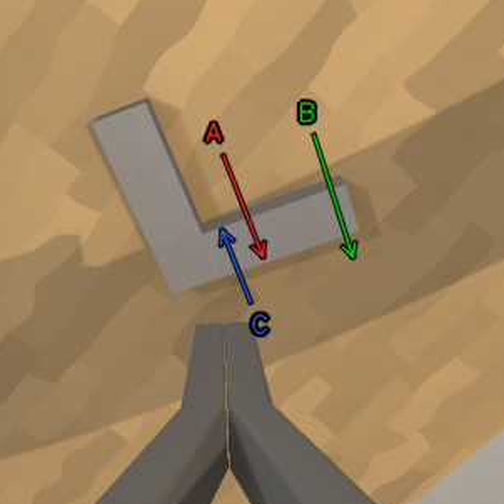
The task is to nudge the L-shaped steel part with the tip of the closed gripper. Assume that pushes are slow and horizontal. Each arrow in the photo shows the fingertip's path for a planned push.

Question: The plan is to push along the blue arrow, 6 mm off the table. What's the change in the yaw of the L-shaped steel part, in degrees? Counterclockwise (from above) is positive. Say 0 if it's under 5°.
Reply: 0
